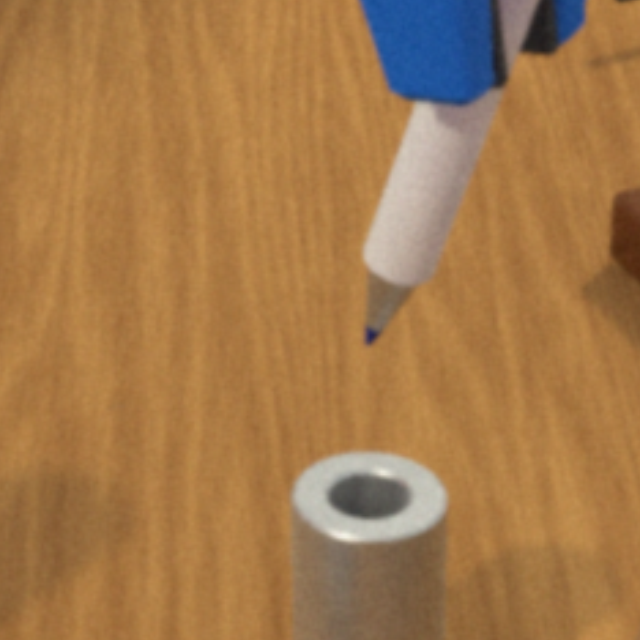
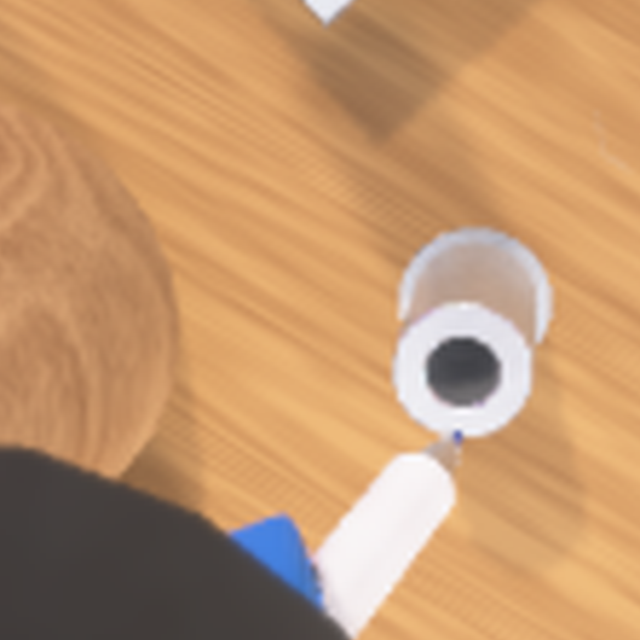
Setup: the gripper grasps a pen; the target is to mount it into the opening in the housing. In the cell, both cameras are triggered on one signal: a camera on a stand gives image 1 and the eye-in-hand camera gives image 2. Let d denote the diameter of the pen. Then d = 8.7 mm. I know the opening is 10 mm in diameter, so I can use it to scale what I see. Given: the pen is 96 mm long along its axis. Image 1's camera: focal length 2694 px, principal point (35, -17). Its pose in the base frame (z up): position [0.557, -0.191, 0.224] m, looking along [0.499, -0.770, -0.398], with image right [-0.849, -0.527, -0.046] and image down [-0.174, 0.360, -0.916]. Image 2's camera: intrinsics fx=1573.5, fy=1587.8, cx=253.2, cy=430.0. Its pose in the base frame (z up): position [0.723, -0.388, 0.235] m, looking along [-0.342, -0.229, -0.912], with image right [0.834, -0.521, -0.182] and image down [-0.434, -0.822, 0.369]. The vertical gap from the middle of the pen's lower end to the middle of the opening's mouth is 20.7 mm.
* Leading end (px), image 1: (368, 343)
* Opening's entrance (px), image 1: (369, 493)
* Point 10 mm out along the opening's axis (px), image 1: (369, 424)
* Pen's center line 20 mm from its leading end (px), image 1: (414, 218)
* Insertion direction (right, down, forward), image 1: [0.05, 0.92, 0.40]
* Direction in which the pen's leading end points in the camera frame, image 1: [-0.20, 0.80, 0.57]
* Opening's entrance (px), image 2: (462, 373)
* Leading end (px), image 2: (460, 433)
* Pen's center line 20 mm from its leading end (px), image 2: (397, 514)
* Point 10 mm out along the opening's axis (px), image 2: (457, 399)
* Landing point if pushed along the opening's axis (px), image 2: (469, 376)
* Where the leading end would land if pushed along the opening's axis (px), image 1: (367, 488)
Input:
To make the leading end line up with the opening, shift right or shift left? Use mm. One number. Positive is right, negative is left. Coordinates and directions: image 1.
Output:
+0.2
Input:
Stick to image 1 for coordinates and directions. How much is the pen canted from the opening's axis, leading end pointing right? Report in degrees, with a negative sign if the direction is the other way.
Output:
-15
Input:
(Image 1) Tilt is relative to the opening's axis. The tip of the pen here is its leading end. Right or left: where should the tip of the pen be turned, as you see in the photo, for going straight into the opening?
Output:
right
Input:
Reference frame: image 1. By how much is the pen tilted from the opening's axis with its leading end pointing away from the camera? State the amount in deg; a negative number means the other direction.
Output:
+10
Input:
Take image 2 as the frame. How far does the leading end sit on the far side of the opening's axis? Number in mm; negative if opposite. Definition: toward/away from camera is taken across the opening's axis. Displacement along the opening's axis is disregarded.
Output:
+0.3
